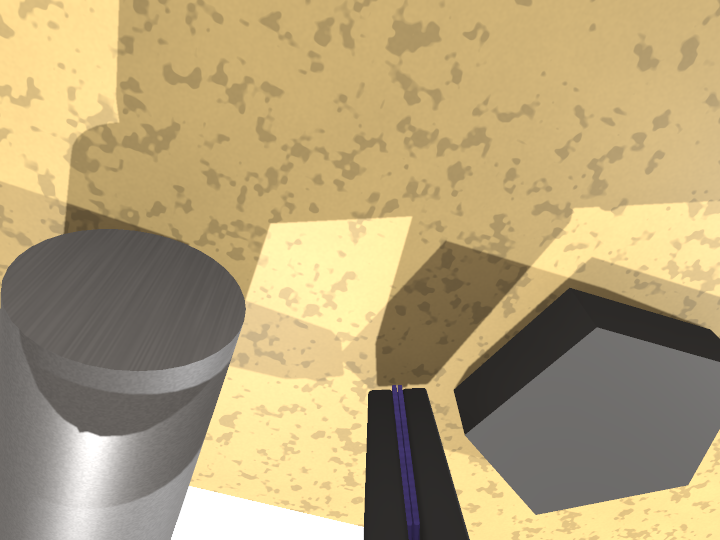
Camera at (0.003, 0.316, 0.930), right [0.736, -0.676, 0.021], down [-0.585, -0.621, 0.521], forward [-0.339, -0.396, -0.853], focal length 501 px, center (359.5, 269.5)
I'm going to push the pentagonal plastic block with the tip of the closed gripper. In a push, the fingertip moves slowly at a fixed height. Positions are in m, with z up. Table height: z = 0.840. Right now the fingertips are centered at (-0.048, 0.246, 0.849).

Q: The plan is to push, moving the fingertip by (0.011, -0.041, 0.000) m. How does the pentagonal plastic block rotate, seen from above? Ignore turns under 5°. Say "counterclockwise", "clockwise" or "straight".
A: counterclockwise

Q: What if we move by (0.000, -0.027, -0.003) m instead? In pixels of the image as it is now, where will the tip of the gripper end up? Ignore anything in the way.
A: (464, 452)

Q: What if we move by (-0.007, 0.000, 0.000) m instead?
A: (373, 422)

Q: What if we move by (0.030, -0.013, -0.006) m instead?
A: (531, 351)

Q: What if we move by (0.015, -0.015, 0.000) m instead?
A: (488, 407)
